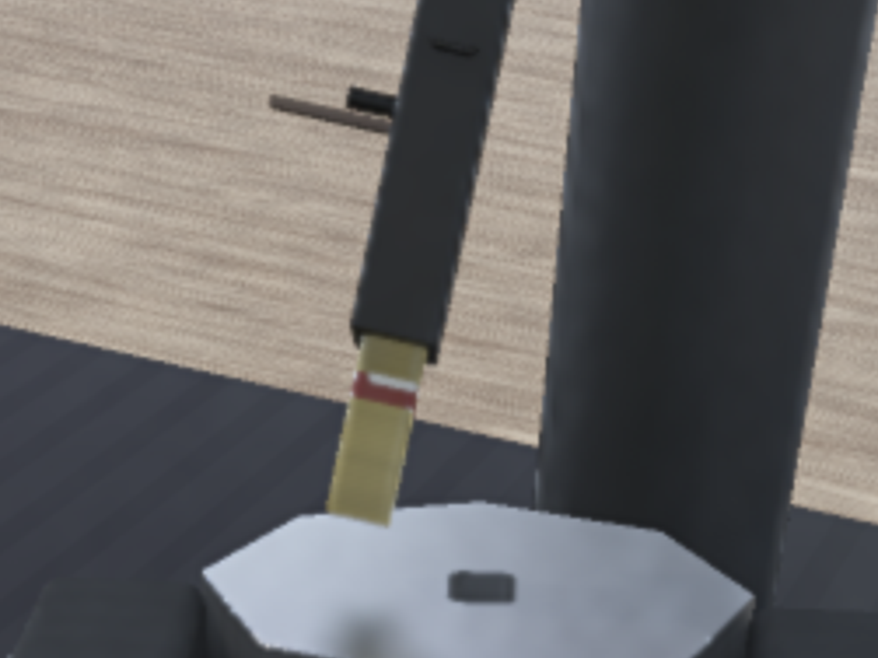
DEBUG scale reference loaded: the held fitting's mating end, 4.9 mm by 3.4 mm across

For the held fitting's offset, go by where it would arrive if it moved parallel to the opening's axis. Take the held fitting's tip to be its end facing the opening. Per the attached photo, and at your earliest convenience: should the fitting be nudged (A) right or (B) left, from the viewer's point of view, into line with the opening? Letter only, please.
A
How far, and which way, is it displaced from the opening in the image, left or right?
7 mm left
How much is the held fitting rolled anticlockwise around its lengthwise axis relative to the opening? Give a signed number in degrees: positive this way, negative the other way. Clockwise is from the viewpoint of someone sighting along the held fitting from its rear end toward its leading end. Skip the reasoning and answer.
-0.8
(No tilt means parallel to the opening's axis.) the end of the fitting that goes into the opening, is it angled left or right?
left
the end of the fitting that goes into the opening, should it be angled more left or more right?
right
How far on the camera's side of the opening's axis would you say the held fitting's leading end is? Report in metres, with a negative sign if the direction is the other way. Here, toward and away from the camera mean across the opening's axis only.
0.000
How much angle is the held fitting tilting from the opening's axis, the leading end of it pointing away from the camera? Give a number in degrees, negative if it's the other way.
-19.7
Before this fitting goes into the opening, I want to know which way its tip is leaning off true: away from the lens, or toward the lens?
Toward the lens
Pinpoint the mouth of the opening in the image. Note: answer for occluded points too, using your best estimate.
(481, 587)
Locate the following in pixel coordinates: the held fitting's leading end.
(358, 520)
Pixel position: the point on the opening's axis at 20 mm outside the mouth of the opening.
(499, 204)
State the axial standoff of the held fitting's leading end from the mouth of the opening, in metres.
0.003 m
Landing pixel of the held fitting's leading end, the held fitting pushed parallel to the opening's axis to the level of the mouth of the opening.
(357, 582)
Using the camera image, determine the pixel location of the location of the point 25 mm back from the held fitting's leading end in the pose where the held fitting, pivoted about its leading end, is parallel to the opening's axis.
(367, 16)
